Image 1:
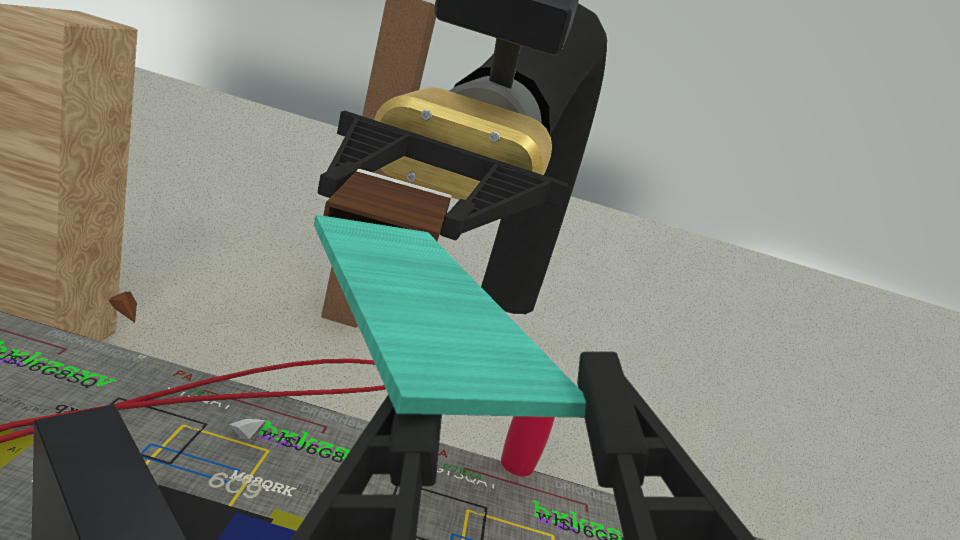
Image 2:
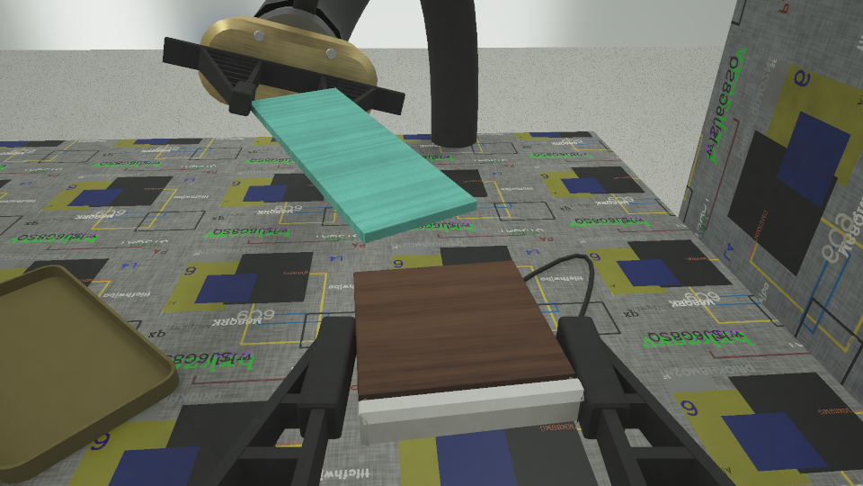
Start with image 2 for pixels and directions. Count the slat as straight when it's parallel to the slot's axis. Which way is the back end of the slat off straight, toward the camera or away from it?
Toward the camera, by 14°.
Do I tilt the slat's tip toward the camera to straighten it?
Yes.
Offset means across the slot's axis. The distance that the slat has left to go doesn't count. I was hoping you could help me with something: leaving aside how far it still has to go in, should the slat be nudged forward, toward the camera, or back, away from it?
back
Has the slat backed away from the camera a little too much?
No
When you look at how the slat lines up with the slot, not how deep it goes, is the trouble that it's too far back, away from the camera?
No
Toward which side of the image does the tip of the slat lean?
Right
